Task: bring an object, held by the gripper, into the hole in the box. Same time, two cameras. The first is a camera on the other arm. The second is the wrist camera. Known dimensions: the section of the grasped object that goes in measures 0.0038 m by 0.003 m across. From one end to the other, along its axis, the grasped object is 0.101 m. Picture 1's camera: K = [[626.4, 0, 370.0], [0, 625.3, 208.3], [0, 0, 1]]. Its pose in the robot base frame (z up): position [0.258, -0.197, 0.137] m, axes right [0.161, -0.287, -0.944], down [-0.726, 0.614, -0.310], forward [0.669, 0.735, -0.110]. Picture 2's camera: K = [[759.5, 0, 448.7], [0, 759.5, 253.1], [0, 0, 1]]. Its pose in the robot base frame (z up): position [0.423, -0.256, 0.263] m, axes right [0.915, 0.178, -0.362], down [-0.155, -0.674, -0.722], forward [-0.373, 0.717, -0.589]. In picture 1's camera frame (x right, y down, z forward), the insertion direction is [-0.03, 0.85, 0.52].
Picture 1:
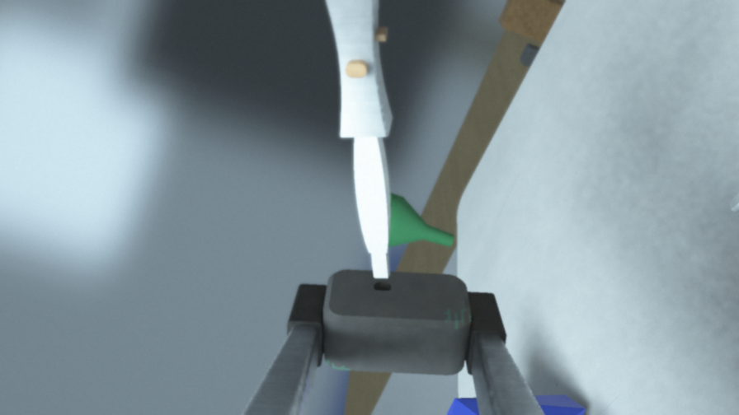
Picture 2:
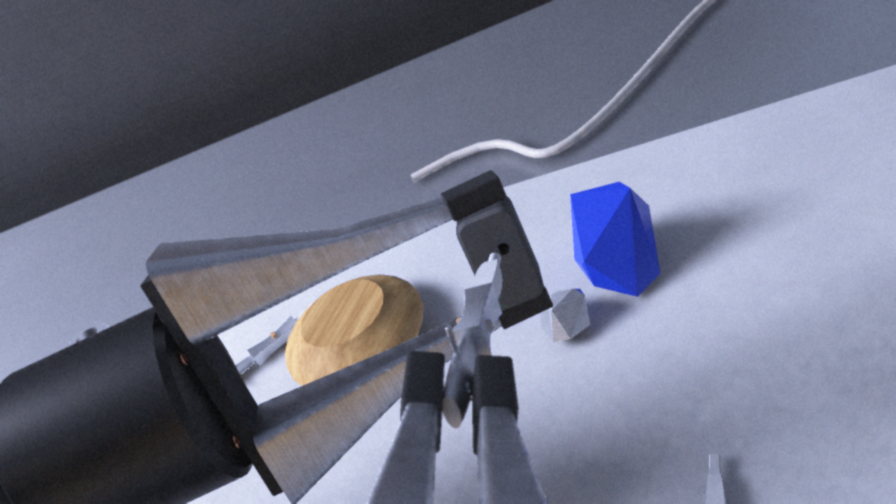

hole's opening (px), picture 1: (382, 287)
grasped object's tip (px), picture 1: (381, 274)
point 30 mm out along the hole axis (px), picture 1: (387, 178)
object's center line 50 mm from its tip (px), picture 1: (361, 77)
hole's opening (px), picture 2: (503, 249)
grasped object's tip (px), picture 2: (495, 258)
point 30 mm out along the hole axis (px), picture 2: (508, 285)
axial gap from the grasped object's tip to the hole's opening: 5.9 mm
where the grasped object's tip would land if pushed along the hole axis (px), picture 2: (494, 251)
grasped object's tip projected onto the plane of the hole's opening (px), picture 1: (380, 294)
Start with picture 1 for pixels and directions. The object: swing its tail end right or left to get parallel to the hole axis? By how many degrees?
right, 6 degrees
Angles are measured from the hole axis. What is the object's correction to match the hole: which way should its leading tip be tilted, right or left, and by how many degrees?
Left, 6 degrees
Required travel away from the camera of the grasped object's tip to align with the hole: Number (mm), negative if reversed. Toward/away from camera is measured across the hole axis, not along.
+3.0
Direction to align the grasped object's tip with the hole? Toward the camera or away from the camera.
away
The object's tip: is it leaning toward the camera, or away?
away
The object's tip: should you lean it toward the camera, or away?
toward
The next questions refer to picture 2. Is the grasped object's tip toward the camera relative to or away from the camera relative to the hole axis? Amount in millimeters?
away, 0.5 mm
